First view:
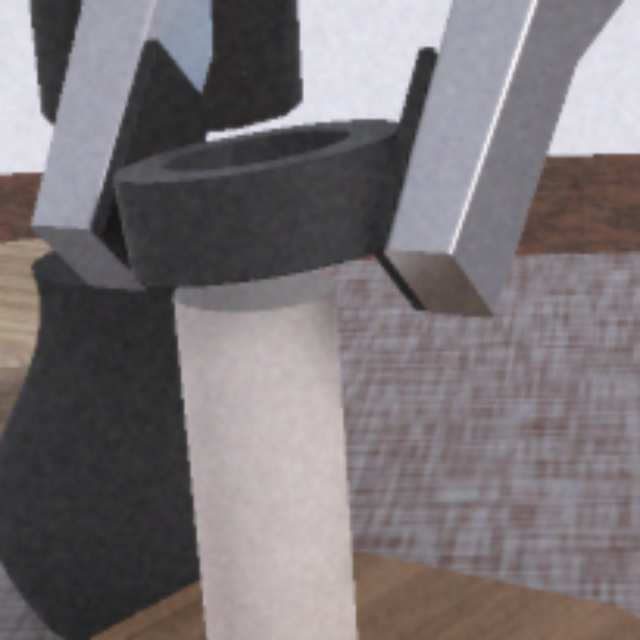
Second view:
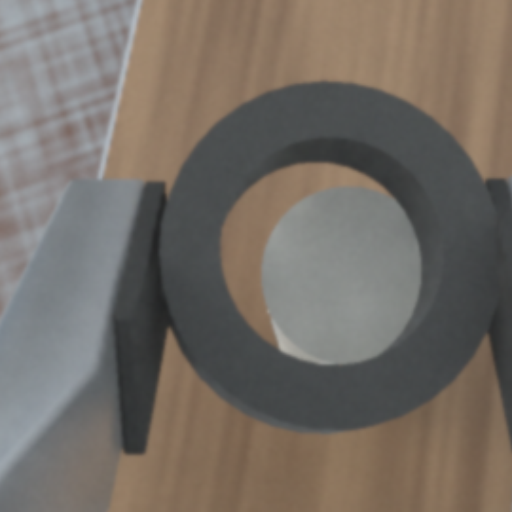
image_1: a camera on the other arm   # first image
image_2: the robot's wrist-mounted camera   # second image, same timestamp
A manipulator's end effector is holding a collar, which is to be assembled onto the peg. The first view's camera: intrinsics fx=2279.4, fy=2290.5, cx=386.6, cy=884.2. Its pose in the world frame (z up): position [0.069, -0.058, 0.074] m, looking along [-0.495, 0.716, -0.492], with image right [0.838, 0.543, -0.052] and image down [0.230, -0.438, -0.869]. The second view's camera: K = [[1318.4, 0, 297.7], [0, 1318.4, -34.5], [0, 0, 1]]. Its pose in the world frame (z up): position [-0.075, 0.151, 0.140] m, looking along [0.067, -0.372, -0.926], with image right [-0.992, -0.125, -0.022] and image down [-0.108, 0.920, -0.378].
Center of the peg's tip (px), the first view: [254, 289]
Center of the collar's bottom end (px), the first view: [274, 251]
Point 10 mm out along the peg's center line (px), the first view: [246, 191]
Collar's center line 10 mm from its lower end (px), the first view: [257, 151]
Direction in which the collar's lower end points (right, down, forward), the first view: [0.16, 0.89, 0.42]
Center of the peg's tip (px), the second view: [349, 273]
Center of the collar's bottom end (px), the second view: [319, 265]
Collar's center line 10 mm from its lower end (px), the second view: [333, 247]
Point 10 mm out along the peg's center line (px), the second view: [350, 255]
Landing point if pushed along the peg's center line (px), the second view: [319, 272]
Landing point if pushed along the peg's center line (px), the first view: [277, 291]
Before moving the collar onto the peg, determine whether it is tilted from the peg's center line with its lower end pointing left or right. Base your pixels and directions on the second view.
Left
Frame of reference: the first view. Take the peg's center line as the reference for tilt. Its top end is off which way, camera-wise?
Away from the camera.
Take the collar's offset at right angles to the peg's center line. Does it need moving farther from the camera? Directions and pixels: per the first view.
Yes.
